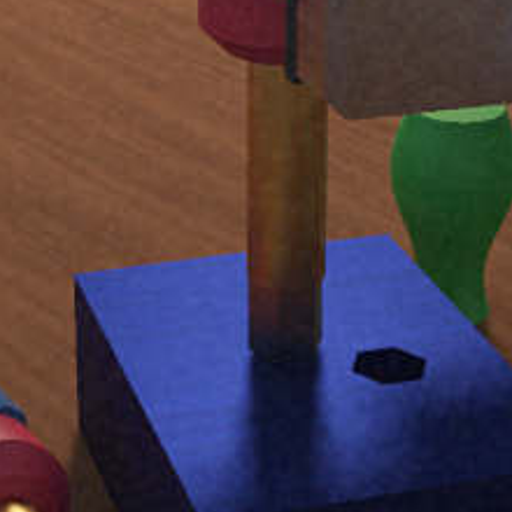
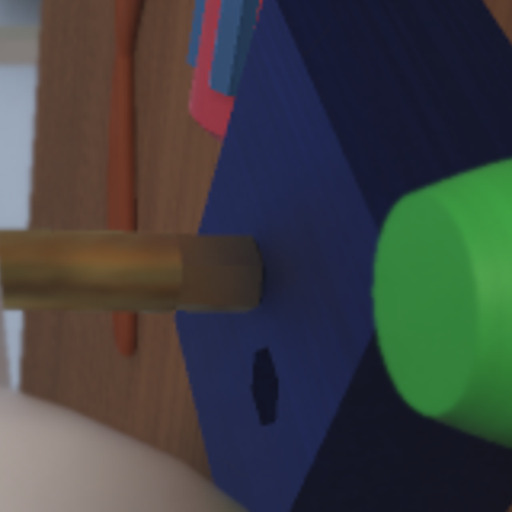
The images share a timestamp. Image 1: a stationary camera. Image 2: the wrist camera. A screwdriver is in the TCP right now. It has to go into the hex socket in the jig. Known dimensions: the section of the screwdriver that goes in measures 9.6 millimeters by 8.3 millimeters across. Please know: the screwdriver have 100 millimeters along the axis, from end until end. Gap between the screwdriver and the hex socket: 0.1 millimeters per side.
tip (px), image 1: (285, 348)
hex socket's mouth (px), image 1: (389, 365)
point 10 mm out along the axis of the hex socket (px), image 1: (392, 290)
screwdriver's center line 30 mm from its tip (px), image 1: (287, 117)
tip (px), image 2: (253, 274)
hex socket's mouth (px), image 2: (264, 386)
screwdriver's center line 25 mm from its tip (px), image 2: (44, 269)
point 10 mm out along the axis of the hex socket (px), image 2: (178, 385)
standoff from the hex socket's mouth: 0.3 mm
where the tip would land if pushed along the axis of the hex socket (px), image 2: (256, 274)
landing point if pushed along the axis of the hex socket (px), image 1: (284, 350)

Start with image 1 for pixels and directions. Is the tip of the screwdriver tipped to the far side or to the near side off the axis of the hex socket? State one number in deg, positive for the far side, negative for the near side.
-2

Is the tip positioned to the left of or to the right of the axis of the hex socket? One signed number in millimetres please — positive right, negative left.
-12.7

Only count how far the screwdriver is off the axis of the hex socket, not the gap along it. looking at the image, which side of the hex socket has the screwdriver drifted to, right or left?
left

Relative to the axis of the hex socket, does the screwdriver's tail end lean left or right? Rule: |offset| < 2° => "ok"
ok

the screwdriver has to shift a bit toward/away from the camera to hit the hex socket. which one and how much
toward, 2.8 mm

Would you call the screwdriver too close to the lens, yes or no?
No
